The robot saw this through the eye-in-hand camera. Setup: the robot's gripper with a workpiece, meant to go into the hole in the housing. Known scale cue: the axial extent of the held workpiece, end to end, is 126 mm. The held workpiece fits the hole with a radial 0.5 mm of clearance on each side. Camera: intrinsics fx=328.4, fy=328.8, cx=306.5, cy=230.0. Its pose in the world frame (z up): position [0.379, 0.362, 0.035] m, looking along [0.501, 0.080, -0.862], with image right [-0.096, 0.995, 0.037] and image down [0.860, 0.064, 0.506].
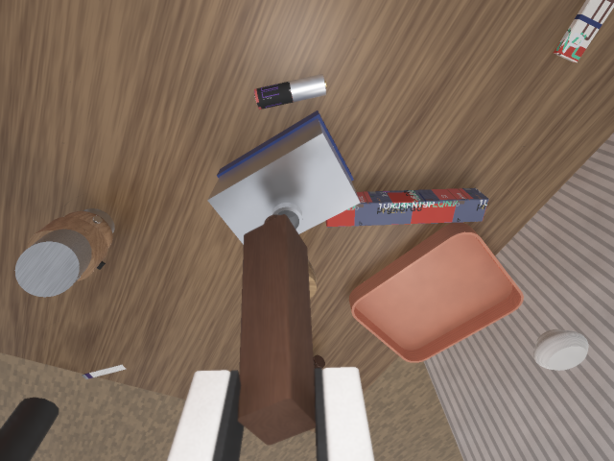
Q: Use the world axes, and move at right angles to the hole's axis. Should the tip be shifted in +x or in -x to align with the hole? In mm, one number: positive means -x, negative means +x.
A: -3.5
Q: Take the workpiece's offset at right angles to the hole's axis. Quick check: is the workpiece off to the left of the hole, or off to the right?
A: It's off to the left.
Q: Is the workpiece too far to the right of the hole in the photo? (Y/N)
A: N
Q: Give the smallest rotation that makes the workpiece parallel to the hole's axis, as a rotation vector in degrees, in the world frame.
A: [3, 1, 0]
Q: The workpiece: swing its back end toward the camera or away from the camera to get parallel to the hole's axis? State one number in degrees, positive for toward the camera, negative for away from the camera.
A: -0.5
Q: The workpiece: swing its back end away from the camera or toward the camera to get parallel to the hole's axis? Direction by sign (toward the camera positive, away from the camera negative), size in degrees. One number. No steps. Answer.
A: -0.5
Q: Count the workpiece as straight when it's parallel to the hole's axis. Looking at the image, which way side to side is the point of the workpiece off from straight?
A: Left
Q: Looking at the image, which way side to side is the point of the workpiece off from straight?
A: Left
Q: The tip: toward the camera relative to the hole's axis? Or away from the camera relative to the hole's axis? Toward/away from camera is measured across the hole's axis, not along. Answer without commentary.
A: toward
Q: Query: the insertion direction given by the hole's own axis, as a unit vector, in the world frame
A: [0.00, 0.00, -1.00]
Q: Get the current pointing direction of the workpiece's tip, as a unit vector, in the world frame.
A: [0.01, -0.05, -1.00]
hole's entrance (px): (286, 221)
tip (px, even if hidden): (275, 224)
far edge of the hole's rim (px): (286, 232)
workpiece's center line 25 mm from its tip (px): (276, 246)
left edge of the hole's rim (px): (274, 220)
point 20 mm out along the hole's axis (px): (286, 237)
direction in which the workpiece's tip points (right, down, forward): [-0.09, -0.50, 0.86]
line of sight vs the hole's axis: 28.9°
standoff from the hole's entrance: 11.7 mm
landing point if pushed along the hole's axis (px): (276, 216)
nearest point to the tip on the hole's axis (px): (286, 230)
